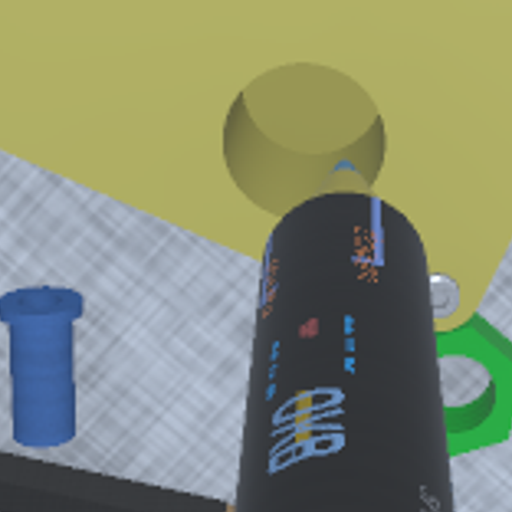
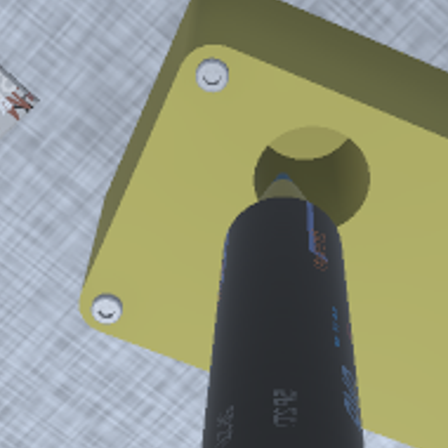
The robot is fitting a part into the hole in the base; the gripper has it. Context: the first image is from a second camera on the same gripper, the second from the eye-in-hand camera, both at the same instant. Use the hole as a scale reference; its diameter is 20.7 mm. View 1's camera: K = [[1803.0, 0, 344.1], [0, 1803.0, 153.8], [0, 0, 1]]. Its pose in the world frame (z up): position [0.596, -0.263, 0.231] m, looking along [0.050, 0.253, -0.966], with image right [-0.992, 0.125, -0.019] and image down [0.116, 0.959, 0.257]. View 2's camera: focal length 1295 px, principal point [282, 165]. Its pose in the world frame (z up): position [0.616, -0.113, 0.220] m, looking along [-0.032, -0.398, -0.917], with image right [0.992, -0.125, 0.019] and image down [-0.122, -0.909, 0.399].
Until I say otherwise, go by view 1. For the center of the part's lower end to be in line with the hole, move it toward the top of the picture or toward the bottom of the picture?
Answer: Up
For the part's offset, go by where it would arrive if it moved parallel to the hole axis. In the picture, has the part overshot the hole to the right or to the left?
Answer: It has overshot to the right.
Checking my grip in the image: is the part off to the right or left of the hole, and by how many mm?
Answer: Right, 5 mm
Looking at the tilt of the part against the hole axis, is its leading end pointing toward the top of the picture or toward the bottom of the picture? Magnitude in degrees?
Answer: Up, 4°
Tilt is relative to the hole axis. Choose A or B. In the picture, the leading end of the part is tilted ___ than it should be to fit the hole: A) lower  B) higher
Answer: B
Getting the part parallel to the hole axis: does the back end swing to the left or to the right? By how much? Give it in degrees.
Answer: Left, 1°
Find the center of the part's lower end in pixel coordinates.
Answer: [344, 166]
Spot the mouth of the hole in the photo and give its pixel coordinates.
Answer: [303, 142]
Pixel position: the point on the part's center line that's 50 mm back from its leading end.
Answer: [344, 336]
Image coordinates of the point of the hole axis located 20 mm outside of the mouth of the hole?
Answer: [296, 186]
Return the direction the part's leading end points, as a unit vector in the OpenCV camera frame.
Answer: [0.00, -0.33, 0.94]
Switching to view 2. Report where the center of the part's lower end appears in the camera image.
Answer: [282, 177]
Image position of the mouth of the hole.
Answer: [311, 180]
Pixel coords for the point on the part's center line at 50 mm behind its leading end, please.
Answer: [282, 300]
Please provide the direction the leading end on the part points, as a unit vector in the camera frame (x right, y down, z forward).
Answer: [0.00, -0.33, 0.94]
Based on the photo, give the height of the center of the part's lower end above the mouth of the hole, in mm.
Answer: 3 mm
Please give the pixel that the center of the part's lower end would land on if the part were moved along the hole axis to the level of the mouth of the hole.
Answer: [282, 169]
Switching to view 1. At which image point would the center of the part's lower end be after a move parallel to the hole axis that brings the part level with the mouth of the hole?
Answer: [345, 159]
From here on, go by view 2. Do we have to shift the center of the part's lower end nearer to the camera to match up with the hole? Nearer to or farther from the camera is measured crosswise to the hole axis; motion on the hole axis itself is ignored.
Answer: No
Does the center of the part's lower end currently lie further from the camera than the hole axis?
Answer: No
